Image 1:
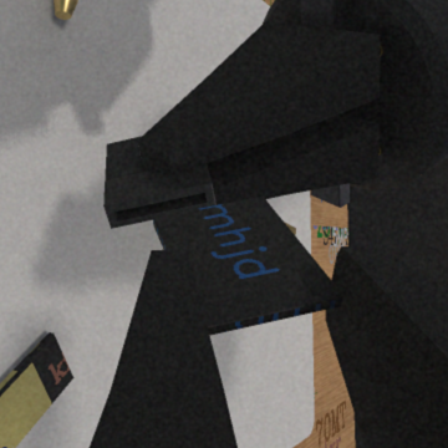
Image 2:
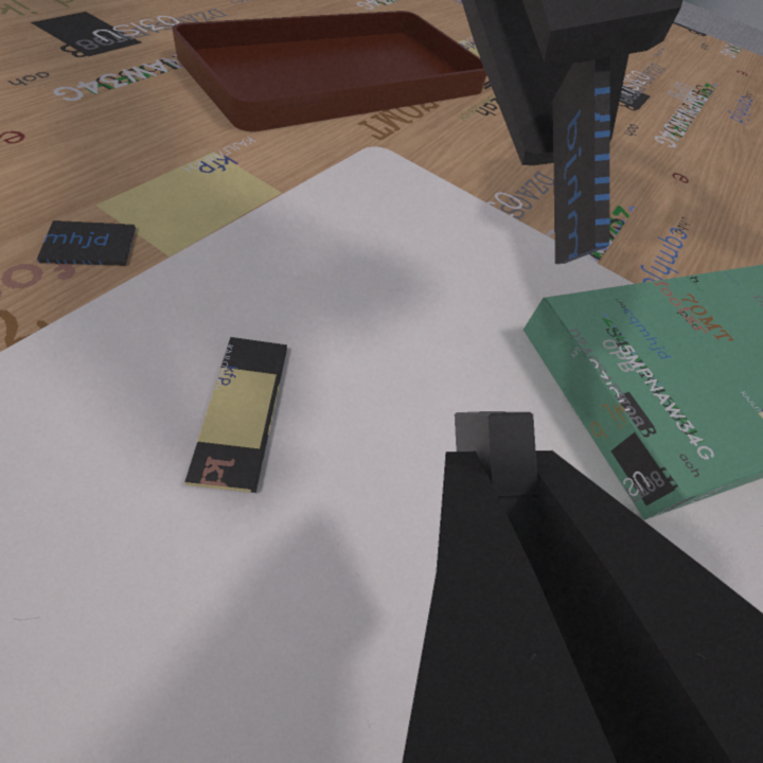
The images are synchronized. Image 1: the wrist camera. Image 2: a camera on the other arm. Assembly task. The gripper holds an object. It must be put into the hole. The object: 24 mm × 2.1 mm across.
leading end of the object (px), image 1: [208, 210]
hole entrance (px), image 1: [160, 207]
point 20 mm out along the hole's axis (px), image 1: [165, 254]
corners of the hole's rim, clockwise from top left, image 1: [113, 212], [205, 192], [207, 202], [116, 221]
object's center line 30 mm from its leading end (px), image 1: [269, 308]
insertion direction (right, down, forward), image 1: [0.01, -0.50, 0.87]
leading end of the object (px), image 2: [578, 256]
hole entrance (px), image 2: [487, 412]
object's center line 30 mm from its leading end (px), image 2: [577, 78]
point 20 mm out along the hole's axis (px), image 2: [481, 313]
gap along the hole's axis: 27.3 mm
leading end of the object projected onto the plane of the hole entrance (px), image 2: [589, 408]
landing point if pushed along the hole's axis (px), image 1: [193, 149]

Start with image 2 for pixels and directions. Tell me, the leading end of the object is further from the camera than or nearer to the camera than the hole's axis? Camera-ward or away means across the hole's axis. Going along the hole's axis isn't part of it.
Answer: nearer

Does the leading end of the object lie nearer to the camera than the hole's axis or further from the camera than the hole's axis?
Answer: nearer

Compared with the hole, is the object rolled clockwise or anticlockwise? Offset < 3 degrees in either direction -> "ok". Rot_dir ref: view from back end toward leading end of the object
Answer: clockwise

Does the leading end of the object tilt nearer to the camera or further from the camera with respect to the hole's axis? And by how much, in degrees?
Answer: further, 10.8 degrees

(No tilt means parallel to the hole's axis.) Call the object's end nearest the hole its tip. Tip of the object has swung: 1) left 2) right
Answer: 1

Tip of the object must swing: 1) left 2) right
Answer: 2

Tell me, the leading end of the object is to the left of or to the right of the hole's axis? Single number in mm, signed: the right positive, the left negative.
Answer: 18.2

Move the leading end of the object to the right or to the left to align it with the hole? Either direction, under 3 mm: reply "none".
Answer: left
